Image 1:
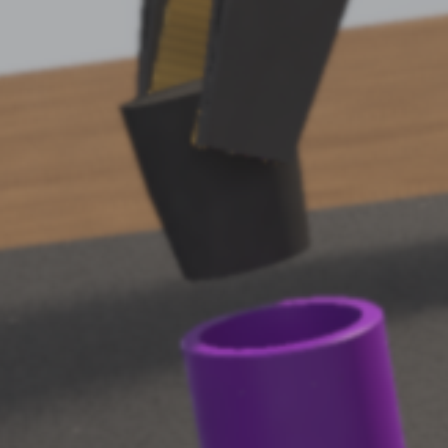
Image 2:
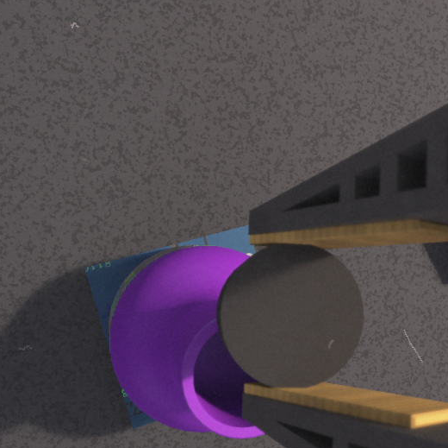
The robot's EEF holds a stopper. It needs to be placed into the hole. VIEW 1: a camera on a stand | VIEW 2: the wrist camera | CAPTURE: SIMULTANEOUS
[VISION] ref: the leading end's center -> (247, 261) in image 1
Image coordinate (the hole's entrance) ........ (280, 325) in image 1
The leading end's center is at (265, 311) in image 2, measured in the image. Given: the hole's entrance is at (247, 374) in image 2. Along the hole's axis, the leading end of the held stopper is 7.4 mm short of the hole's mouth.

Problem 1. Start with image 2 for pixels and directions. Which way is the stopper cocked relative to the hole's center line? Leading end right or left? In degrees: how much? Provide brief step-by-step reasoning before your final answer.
Leading end at (265, 311)
20 mm back along its center line: (283, 314)
If it were straight, that would be at (290, 322)
The difference has a component of 6.6 px left
At about 4.93 px/mm, that's 6.6 / 4.93 = 1.3 mm
Its rear end leans asin(1.3 / 20) = 4° that way, so its leading end points right
=> right, 4°
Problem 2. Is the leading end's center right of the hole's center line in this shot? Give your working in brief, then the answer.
Leading end at (265, 311), hole at (247, 374)
Gap along the axis ≈ 7.4 mm
Pushed straight in, it lands at (257, 308)
Its miss has a component of 10.8 px right
Scale that way ≈ 4.14 px/mm
Offset = 10.8 / 4.14 = 2.6 mm
=> yes
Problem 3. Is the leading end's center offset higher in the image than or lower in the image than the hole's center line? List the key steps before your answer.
Leading end at (265, 311), hole at (247, 374)
Gap along the axis ≈ 7.4 mm
Pushed straight in, it lands at (257, 308)
Its miss has a component of 65.2 px up in the image
Scale that way ≈ 4.2 px/mm
Offset = 65.2 / 4.2 = 15.5 mm
=> higher
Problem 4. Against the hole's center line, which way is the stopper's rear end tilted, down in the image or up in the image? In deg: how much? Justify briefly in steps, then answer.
Leading end at (265, 311)
20 mm back along its center line: (283, 314)
If it were straight, that would be at (290, 322)
The difference has a component of 8.5 px up in the image
At about 5.1 px/mm, that's 8.5 / 5.1 = 1.7 mm
Its rear end leans asin(1.7 / 20) = 5° that way, so its leading end points down in the image
=> up, 5°
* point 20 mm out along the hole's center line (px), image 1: (258, 199)
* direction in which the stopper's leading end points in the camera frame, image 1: [0.27, 0.96, 0.07]
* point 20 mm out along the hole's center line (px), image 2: (268, 393)
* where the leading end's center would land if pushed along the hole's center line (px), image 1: (254, 305)
